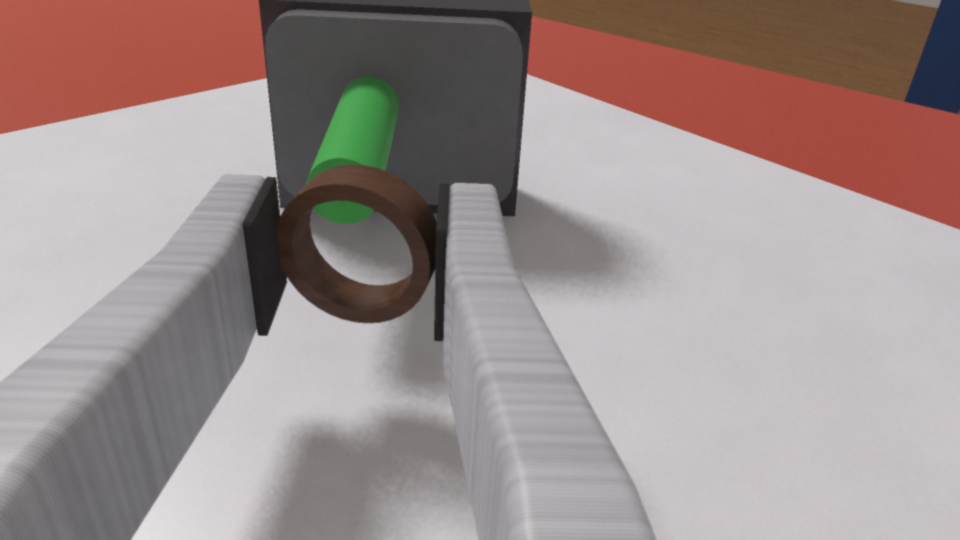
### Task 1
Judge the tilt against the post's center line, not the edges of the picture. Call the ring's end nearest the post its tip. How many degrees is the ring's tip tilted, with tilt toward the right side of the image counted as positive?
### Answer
12°
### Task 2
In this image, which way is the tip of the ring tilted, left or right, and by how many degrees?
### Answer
Right, 12 degrees
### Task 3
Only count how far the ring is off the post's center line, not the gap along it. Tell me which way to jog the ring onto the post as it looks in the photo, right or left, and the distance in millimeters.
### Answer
Left, 6.5 millimeters
